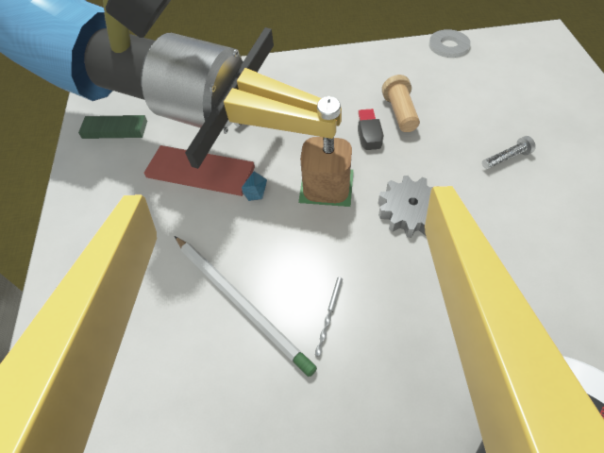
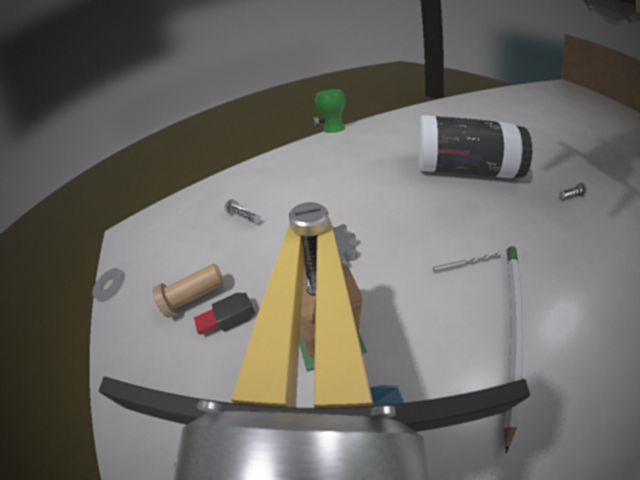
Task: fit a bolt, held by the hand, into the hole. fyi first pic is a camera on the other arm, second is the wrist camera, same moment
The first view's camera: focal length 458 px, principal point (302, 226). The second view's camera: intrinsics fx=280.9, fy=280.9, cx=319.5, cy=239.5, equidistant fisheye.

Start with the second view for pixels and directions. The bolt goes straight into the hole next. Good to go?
Yes. It's lined up and straight, so push it straight in.
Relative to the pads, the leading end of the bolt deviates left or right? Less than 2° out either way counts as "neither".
neither
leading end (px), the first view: (328, 149)
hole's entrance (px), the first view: (328, 149)
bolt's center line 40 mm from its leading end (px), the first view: (328, 110)
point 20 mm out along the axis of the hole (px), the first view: (328, 131)
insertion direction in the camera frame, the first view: [0.05, 0.47, 0.88]
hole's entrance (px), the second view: (315, 289)
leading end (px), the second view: (315, 289)
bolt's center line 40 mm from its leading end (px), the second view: (309, 223)
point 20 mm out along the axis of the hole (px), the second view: (312, 260)
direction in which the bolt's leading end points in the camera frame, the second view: [0.05, 0.76, 0.65]
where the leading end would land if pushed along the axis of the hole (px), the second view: (315, 289)
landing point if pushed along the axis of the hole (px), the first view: (328, 149)
